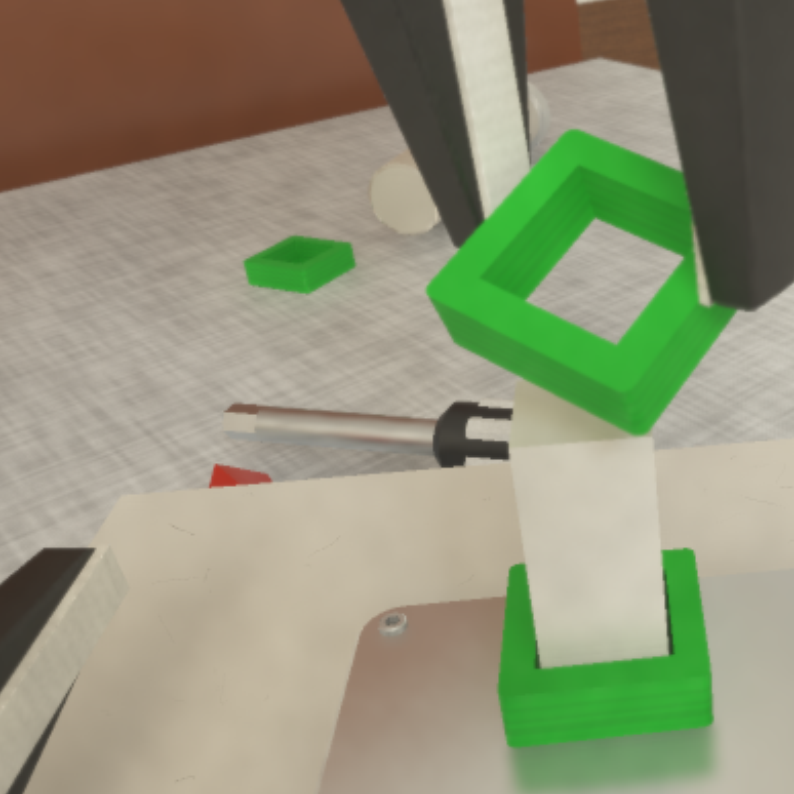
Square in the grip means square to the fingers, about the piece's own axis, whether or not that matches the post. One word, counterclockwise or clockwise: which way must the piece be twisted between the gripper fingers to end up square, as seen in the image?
counterclockwise

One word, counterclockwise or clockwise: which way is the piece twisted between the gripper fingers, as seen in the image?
clockwise

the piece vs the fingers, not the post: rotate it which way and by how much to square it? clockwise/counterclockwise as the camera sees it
counterclockwise, 4°

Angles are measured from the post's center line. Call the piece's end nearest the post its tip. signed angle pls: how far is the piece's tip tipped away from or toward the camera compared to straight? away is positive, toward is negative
+28°

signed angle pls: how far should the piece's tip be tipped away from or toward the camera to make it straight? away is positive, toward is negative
-28°

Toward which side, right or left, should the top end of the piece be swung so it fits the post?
right

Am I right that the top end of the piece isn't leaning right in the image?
Yes

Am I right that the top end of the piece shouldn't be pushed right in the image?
No

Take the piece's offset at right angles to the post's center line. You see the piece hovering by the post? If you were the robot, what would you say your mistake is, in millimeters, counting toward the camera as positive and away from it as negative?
+2.7 mm

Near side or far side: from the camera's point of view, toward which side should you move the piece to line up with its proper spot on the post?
Far side

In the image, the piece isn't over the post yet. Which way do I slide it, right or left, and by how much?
Left, 4.9 mm

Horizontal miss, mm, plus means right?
4.9 mm
